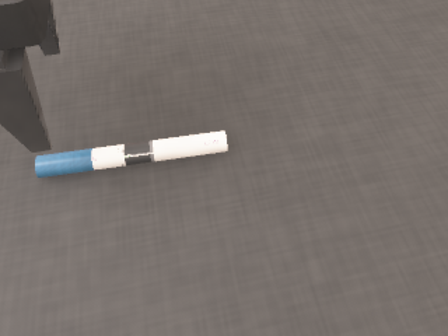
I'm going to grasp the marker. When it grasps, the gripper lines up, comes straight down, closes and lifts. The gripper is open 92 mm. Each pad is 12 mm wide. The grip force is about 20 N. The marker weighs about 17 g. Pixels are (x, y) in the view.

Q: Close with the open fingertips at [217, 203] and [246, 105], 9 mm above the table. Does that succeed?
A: No.
